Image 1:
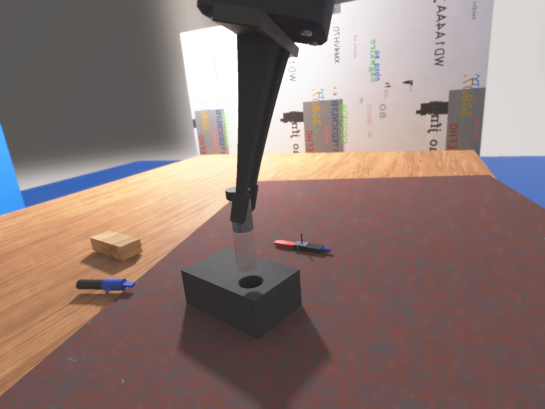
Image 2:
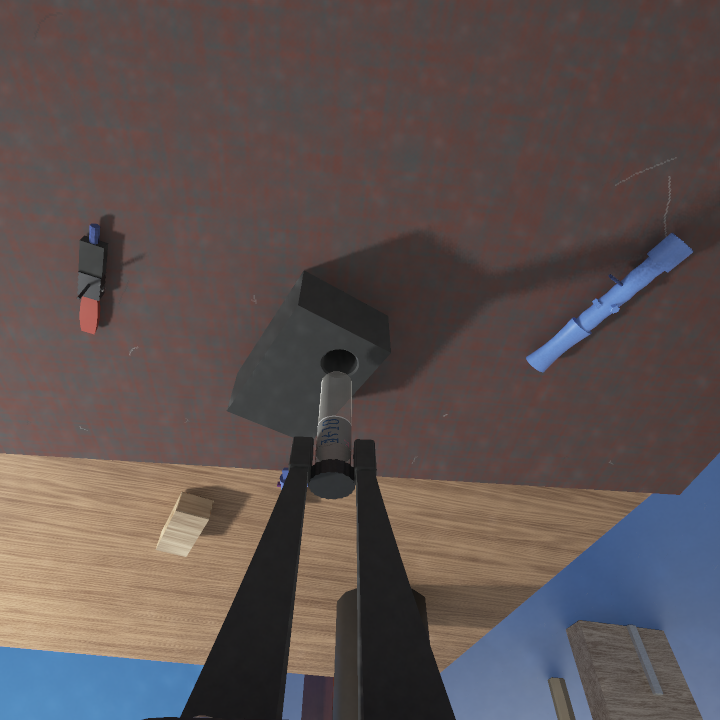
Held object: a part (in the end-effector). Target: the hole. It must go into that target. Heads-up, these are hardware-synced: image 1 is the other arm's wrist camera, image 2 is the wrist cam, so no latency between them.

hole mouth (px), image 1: (250, 281)
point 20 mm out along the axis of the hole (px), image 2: (338, 398)
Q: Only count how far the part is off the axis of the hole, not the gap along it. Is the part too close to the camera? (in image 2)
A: No.
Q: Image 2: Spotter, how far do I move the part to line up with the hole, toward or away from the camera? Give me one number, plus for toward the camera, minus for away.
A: +1.4 mm
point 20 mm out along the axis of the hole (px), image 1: (247, 251)
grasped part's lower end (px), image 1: (247, 267)
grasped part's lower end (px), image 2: (337, 381)
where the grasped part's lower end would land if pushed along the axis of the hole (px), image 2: (337, 366)
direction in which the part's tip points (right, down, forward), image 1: [0.08, 0.95, 0.29]
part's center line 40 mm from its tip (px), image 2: (332, 463)
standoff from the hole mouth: 9.1 mm
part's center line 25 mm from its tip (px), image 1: (243, 228)
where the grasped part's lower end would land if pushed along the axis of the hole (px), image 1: (248, 280)
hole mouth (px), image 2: (339, 363)
